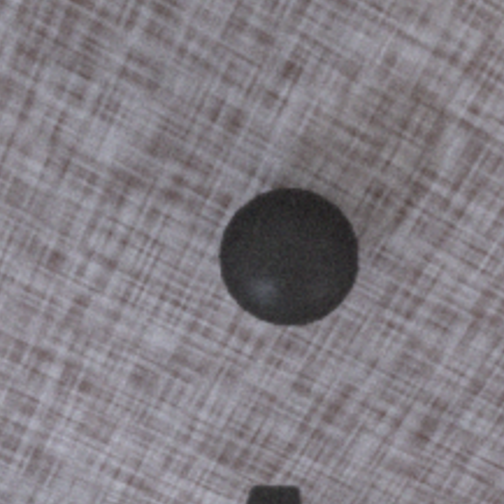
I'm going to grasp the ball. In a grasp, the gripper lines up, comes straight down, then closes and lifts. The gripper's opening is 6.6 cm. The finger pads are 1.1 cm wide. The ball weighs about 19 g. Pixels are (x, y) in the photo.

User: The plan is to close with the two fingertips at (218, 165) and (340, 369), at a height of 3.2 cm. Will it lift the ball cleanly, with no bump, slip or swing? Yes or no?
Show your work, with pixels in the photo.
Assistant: Way in: clear.
The fingers overlap it by 0.7 cm from their tips.
They meet a corner or a slope.
That's too steep for friction to hold.
Answer: No
